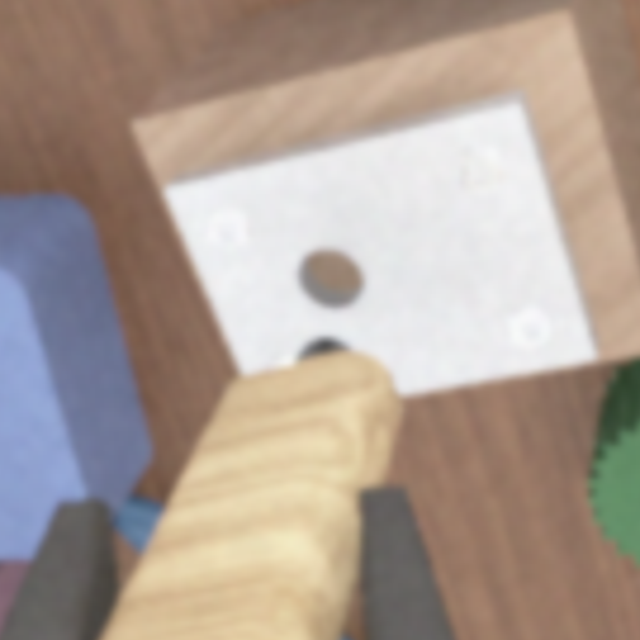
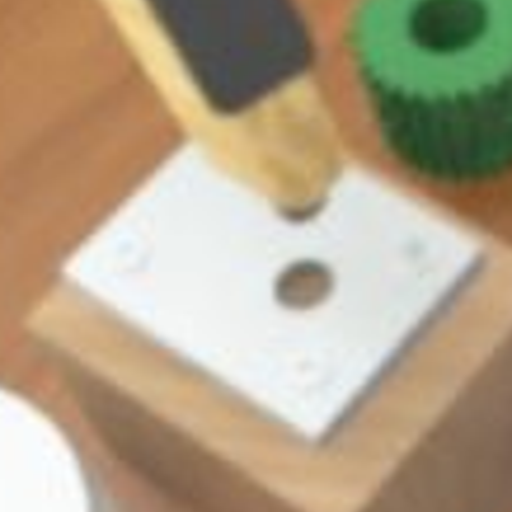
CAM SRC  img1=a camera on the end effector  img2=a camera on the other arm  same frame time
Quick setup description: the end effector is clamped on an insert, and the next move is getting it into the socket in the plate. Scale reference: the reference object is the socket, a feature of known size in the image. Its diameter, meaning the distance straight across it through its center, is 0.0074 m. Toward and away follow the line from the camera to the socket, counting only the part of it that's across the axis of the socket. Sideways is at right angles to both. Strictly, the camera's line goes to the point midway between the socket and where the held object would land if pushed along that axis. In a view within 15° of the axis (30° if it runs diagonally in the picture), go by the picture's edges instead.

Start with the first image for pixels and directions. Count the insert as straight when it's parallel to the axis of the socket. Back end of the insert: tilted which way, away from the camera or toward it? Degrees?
Toward the camera, 5°
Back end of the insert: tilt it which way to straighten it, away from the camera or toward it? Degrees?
Away from the camera, 5°
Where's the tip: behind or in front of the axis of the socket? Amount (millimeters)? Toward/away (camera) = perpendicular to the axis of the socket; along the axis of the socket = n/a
Behind, 2.7 mm
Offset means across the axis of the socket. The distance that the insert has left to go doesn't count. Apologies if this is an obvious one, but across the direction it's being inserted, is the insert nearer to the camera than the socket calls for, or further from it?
further
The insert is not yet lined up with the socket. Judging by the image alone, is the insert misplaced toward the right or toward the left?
Toward the right
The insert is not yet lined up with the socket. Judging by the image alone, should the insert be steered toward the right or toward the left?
Toward the left
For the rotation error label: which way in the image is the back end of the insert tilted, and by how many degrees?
Right, 2°
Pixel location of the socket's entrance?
(330, 279)
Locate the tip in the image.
(328, 364)
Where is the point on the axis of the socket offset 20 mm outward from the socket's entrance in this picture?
(279, 375)
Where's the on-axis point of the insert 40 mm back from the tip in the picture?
(237, 598)
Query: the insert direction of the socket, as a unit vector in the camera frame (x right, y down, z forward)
[0.19, -0.51, 0.84]
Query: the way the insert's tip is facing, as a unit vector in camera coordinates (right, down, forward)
[0.12, -0.46, 0.88]
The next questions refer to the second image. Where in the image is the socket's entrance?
(303, 284)
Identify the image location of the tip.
(302, 201)
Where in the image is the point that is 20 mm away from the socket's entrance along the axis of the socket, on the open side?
(259, 186)
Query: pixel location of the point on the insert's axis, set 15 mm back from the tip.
(256, 121)
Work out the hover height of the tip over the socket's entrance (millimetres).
10.6 mm
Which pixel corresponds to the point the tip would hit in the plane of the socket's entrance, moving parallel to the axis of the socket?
(323, 252)
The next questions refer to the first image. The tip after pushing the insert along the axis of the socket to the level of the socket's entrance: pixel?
(352, 314)
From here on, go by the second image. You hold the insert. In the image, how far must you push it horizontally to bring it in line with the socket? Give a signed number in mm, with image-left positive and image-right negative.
+3.5 mm
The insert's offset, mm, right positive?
3.5 mm
